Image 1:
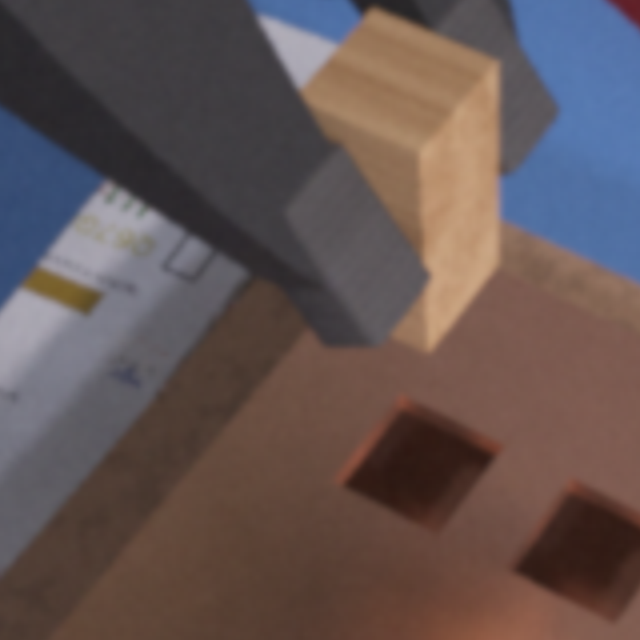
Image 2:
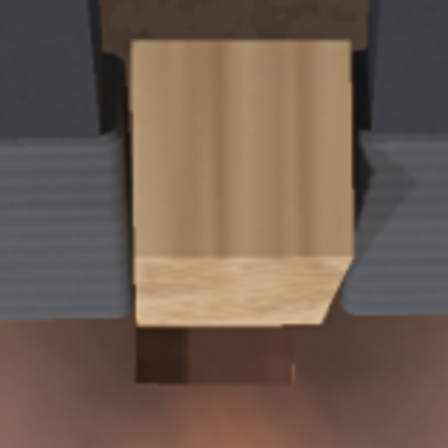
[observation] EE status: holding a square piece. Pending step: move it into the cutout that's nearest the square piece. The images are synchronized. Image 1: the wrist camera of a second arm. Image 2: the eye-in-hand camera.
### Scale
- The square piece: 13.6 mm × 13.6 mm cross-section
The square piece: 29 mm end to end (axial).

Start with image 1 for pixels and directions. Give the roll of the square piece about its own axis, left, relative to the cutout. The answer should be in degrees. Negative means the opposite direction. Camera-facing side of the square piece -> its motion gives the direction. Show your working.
Across its tip, its midline runs from [349, 255] to [463, 308]
Matched to the cutout, that would run from [349, 254] to [463, 309]
So it's rolled about 1° right
Final answer: -1
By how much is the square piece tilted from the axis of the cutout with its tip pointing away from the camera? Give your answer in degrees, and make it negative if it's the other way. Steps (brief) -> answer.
If it were straight, the square piece would be seen about 39° from end-on
It's seen about 40° from end-on
Its upper end leans 40 - 39 = 1° away from the camera, so its tip points towards the camera
Final answer: -1
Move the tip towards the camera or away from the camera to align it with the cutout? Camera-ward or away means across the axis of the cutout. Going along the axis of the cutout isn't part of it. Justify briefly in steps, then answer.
Tip at [406, 281], cutout at [419, 463]
Gap along the axis ≈ 30.4 mm
Pushed straight in, it lands at [420, 453]
Its miss has a component of 9.3 px away from the camera
Scale that way ≈ 7.41 px/mm
Offset = 9.3 / 7.41 = 1.3 mm
Final answer: Towards
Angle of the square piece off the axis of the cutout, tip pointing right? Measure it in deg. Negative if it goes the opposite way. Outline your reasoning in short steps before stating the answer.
Tip at [406, 281]
20 mm back along its center line: [399, 144]
If it were straight, that would be at [394, 149]
The difference has a component of 4.6 px right
At about 10.59 px/mm, that's 4.6 / 10.59 = 0.4 mm
Its upper end leans asin(0.4 / 20) = 1° that way, so its tip points left
Final answer: -1
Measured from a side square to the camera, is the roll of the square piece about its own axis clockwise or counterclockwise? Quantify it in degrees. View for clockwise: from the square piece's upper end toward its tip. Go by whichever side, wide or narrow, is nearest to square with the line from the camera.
34° clockwise
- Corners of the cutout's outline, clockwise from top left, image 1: [401, 394], [505, 445], [438, 535], [332, 481]
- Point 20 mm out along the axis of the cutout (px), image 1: [410, 353]
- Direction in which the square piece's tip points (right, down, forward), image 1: [-0.04, 0.61, 0.79]
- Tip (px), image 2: [227, 234]
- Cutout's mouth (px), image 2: [214, 305]
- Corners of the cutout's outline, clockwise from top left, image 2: [136, 226], [294, 228], [293, 385], [134, 383]
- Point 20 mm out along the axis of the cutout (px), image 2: [213, 266]
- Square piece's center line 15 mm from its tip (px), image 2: [234, 193]
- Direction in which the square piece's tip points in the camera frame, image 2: [-0.04, 0.01, 1.00]
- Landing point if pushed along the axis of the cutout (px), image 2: [227, 299]
